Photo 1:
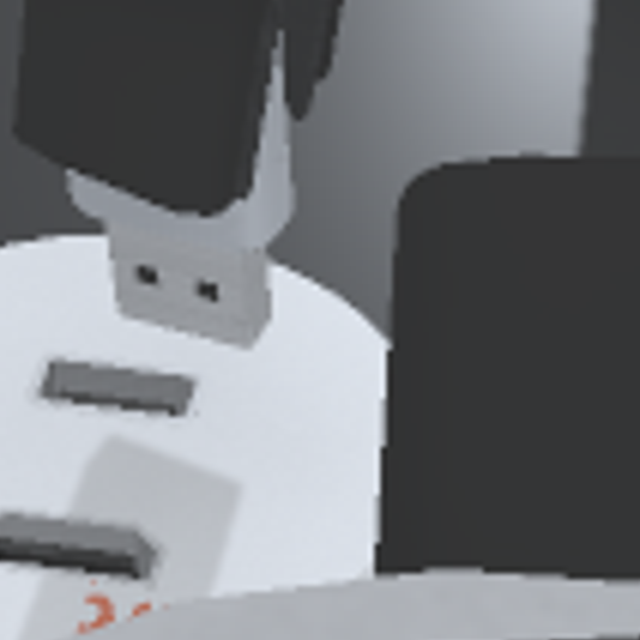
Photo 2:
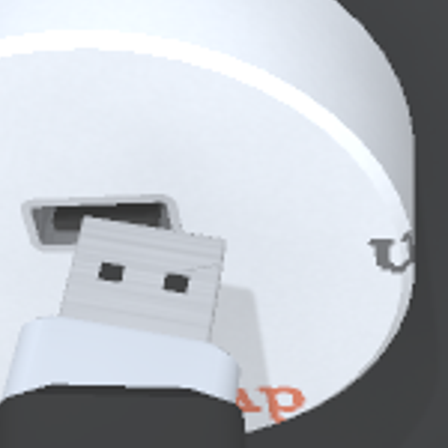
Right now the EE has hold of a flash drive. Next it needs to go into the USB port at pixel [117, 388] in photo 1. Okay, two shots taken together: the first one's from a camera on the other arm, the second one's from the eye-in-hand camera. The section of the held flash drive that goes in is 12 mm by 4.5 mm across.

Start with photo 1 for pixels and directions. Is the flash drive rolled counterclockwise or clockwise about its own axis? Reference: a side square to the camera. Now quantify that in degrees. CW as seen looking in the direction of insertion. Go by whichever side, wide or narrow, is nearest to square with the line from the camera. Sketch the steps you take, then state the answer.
Across its leading end, its midline runs from [129, 299] to [262, 334]
Square to the camera, that would run from [121, 325] to [268, 308]
So it's rolled about 30° clockwise
Answer: 30° clockwise
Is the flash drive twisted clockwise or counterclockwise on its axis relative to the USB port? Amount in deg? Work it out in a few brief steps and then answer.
Across its leading end, its midline runs from [129, 299] to [262, 334]
Matched to the USB port, that would run from [123, 310] to [267, 322]
So it's rolled about 13° clockwise
Answer: 13° clockwise
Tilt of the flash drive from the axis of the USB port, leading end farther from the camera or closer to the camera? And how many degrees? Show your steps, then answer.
If it were straight, the flash drive would be seen about 49° from end-on
It's seen about 47° from end-on
Its tail end leans 49 - 47 = 2° closer to the camera, so its leading end points farther from the camera
Answer: 2° farther
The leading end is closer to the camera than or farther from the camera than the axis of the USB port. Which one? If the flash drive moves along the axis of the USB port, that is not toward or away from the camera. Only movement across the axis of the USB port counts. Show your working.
Photo 1: leading end at [195, 316], USB port at [117, 388]
Photo 2: leading end at [153, 242], USB port at [102, 223]
Let g be the gap along the axis, d the offset away from photo 1's camera, and s the offset to the right in photo 1
s ≈ 6.5 mm
In photo 1 it looks 5.4 mm out along the axis: 0.74 g + 0.67 d - 0.01 s = 5.4
In photo 2 it looks 0.7 mm out along the axis: 0.72 g - 0.59 d - 0.38 s = 0.7
Solving: g = 5.8 mm, d = 1.7 mm
Answer: farther
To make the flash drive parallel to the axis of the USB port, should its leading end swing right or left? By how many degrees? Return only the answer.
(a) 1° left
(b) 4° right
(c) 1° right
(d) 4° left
d
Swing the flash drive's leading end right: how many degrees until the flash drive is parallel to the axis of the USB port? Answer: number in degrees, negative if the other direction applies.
-4
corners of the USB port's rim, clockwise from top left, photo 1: [51, 359], [198, 377], [185, 417], [36, 398]
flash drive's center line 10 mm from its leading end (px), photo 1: [184, 224]
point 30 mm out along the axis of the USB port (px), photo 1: [102, 91]
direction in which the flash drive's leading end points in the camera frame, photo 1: [0.03, 0.74, 0.67]
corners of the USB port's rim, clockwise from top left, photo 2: [29, 206], [165, 201], [174, 240], [41, 245]
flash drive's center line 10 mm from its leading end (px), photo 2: [133, 336]
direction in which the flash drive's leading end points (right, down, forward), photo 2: [0.22, -0.72, 0.66]
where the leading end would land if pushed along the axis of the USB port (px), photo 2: [161, 194]
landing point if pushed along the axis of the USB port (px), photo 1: [196, 370]
